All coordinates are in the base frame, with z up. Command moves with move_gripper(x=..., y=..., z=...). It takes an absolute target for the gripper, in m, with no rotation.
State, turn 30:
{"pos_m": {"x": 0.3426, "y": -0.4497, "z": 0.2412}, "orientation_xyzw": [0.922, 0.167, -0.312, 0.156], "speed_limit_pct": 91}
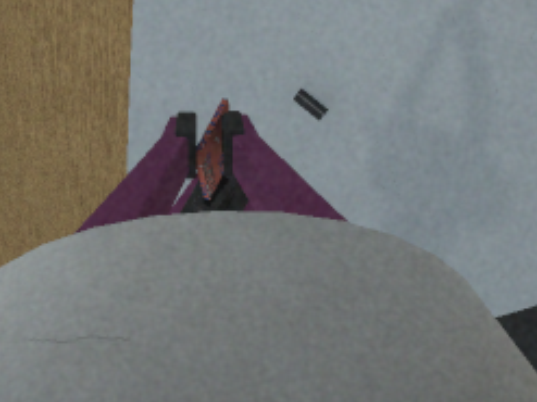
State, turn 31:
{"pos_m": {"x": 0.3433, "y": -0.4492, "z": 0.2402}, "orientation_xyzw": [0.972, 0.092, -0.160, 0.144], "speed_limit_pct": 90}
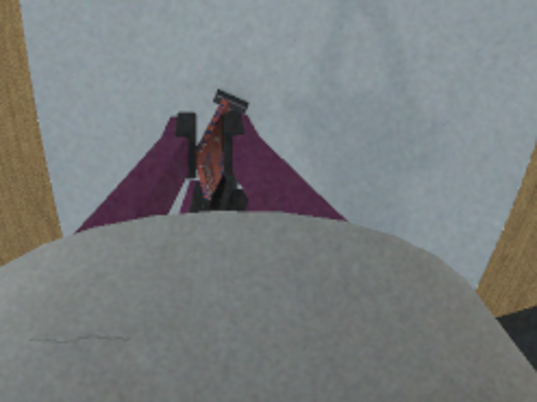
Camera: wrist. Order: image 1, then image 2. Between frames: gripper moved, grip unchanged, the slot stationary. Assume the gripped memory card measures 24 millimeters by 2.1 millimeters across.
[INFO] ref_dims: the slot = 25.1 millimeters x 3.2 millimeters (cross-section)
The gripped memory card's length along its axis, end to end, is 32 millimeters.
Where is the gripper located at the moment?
{"x": 0.3433, "y": -0.4492, "z": 0.2402}
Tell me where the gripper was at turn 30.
{"x": 0.3426, "y": -0.4497, "z": 0.2412}
